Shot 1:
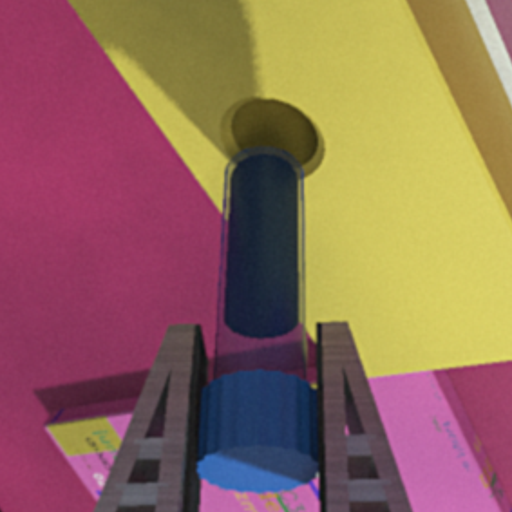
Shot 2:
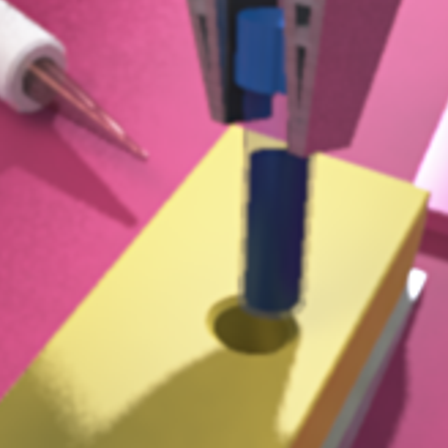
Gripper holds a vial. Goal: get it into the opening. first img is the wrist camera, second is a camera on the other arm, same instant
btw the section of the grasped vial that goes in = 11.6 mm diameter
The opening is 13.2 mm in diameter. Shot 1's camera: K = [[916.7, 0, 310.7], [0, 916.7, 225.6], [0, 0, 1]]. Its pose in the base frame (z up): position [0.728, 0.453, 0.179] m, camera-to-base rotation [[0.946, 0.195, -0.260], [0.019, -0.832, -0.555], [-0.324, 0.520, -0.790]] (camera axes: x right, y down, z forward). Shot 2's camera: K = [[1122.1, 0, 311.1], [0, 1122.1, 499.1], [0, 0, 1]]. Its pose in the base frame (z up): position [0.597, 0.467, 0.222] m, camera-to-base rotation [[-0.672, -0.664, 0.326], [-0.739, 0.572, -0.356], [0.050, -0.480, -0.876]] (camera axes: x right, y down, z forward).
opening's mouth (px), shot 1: (272, 140)
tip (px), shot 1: (264, 169)
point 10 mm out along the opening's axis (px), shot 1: (253, 186)
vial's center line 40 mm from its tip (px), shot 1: (259, 424)
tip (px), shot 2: (271, 306)
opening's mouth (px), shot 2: (252, 323)
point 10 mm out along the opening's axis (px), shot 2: (257, 276)
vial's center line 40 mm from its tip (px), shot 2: (285, 59)
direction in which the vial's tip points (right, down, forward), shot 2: [-0.07, 0.83, 0.55]
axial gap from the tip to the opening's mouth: 2.6 mm
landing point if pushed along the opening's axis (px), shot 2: (269, 318)
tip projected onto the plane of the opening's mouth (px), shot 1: (269, 158)
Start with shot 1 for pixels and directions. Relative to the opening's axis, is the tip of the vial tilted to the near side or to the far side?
near side
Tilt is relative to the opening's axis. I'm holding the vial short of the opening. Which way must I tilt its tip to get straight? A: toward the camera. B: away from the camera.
B
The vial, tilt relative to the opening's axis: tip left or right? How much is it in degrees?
left, 16.0°
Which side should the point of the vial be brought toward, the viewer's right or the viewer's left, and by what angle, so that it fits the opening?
The viewer's right, 16.0°
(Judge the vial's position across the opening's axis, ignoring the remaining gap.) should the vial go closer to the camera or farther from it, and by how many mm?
closer to the camera, 3.5 mm
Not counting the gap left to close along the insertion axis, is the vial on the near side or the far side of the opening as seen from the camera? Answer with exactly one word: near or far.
far
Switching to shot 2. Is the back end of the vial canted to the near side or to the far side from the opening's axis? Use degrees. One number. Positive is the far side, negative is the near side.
15.9
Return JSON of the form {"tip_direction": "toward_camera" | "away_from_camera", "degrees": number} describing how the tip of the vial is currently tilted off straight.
{"tip_direction": "toward_camera", "degrees": 15.9}
